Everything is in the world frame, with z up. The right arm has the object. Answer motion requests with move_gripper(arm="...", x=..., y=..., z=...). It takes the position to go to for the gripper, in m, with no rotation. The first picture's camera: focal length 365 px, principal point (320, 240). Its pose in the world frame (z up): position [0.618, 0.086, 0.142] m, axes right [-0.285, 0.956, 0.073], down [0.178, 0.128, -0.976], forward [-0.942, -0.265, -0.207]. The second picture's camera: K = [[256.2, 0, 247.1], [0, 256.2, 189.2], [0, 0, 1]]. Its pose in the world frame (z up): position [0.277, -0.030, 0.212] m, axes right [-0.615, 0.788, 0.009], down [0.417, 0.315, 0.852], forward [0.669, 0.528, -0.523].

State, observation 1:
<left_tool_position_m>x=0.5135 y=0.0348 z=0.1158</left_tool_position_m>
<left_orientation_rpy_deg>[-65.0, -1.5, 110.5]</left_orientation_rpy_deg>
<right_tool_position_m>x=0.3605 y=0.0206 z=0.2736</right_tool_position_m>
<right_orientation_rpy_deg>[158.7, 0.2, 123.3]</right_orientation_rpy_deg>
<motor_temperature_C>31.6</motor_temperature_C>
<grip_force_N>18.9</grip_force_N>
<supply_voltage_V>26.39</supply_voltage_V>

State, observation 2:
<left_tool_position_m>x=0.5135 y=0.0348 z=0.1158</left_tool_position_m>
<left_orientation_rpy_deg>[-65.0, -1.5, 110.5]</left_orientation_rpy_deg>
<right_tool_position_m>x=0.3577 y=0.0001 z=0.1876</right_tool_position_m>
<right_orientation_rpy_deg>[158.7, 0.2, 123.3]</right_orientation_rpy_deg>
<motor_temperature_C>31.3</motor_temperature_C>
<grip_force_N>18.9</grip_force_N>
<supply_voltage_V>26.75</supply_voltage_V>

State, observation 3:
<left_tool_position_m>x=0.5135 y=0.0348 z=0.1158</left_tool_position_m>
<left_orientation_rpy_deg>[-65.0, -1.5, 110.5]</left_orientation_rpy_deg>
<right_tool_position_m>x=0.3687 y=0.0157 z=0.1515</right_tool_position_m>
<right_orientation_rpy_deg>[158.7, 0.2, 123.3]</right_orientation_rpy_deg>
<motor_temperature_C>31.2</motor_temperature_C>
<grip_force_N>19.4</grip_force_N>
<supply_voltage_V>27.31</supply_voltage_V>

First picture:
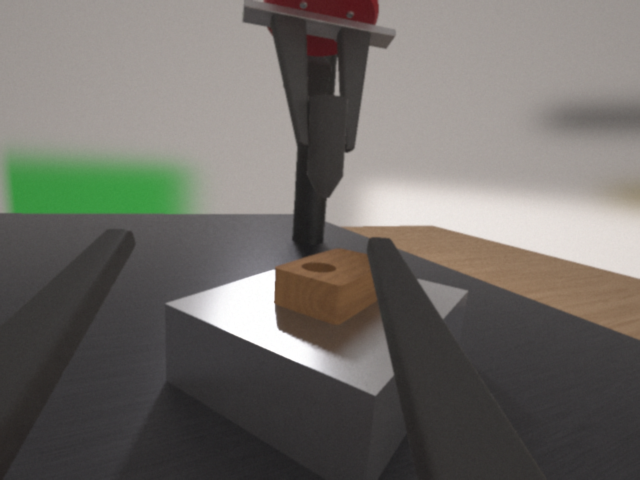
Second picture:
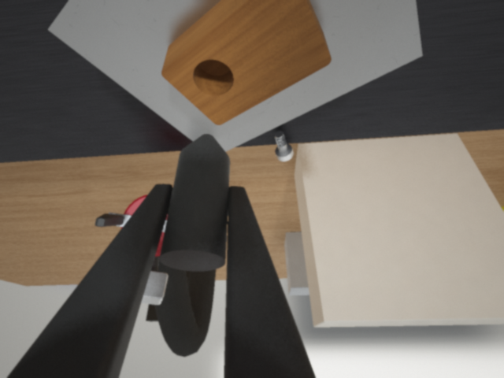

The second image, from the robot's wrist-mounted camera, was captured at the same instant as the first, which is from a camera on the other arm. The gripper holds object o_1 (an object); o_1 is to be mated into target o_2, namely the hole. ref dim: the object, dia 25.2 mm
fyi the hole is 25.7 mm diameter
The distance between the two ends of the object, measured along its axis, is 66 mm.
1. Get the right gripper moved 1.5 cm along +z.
move_gripper(arm="right", x=0.3687, y=0.0157, z=0.1665)
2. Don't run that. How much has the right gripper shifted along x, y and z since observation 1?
x=0.0082 y=-0.0049 z=-0.1221
